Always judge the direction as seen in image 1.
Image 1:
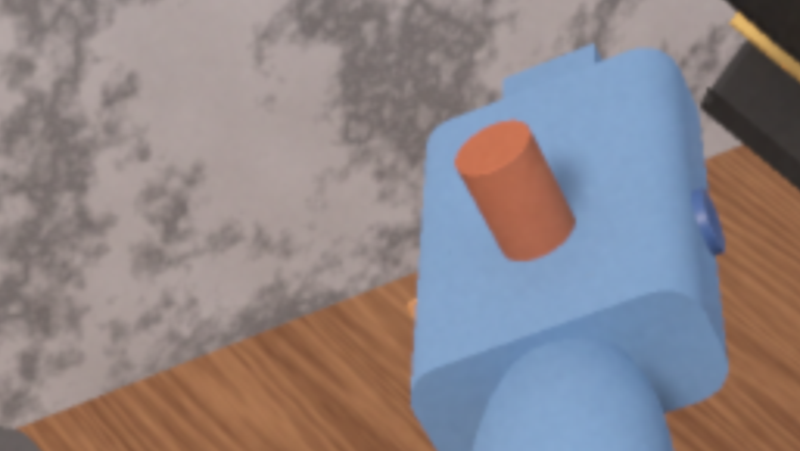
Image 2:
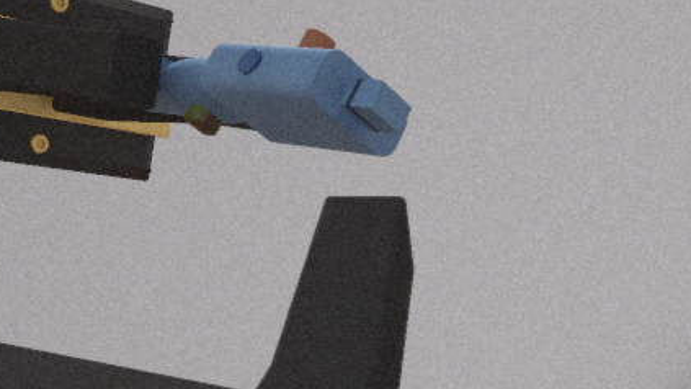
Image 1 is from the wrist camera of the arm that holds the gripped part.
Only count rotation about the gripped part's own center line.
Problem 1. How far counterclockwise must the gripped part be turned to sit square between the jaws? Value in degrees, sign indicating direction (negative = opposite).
-23
